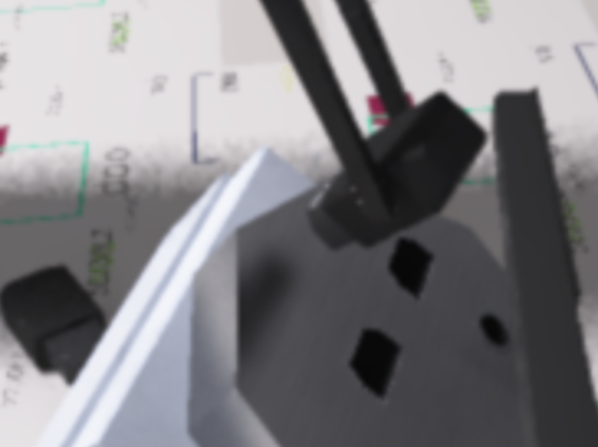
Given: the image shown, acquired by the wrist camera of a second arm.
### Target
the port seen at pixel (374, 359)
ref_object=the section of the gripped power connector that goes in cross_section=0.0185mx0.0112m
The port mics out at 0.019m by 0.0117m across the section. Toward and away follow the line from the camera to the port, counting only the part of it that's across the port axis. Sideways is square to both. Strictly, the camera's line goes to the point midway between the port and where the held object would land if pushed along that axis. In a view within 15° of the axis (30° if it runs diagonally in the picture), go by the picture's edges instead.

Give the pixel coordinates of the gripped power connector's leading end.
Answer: (336, 208)
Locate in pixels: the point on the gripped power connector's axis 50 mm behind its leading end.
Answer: (453, 142)
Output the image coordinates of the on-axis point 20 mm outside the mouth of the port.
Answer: (426, 317)
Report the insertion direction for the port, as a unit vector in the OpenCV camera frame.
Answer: [-0.55, 0.58, 0.60]
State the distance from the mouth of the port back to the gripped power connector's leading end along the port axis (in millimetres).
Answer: 13.7 mm
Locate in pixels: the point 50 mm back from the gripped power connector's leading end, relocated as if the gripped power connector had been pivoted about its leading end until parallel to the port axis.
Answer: (467, 82)
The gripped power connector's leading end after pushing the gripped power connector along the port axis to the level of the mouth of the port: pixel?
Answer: (304, 239)
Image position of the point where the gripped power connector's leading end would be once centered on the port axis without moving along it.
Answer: (409, 331)
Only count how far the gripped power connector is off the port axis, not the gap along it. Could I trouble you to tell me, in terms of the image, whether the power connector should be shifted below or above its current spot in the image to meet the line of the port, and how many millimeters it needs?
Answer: Below, 32.4 mm
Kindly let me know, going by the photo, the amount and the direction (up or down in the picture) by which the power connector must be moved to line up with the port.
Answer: Down, 32.4 mm
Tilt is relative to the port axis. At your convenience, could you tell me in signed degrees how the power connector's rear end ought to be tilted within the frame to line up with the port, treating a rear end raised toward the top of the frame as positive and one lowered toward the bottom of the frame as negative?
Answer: +9°
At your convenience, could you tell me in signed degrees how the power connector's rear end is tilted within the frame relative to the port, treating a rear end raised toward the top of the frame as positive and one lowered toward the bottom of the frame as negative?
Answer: -9°
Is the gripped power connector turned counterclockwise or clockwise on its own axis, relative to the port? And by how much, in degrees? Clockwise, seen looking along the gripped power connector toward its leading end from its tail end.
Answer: Clockwise, 3°
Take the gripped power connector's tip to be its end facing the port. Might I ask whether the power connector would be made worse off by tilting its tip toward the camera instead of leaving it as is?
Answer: No
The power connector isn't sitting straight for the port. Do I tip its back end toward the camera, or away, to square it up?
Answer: Away
